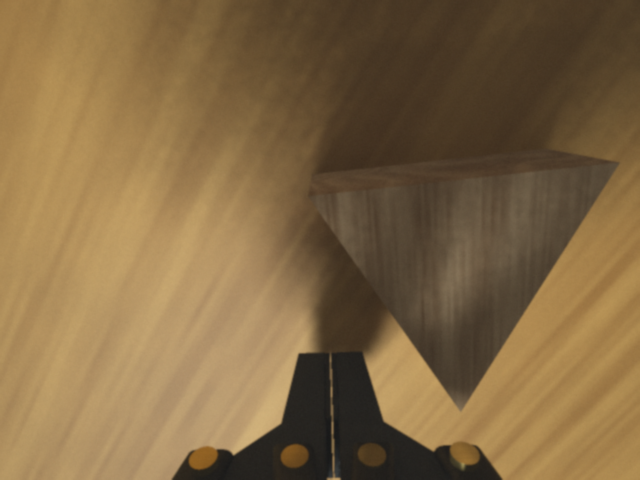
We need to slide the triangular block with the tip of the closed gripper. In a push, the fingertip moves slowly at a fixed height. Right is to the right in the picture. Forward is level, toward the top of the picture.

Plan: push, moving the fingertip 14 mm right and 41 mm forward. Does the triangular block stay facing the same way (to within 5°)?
No
